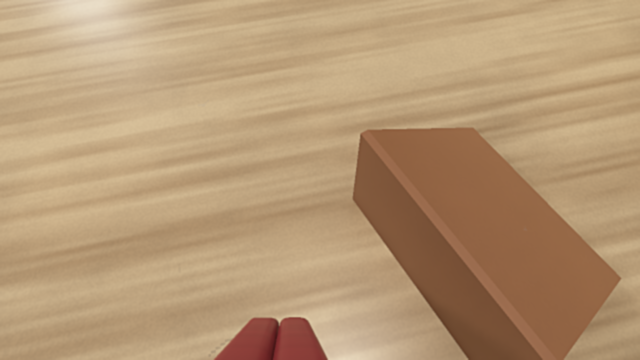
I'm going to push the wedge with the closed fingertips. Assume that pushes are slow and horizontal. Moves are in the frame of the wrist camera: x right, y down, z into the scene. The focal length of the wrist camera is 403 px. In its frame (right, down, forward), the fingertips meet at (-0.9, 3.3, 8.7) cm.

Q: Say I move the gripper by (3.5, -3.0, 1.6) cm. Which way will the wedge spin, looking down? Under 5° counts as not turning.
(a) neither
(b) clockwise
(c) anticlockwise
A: b

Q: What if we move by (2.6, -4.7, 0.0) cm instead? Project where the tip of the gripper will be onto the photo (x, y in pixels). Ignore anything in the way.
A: (403, 114)

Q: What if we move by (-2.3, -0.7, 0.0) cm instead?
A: (171, 299)
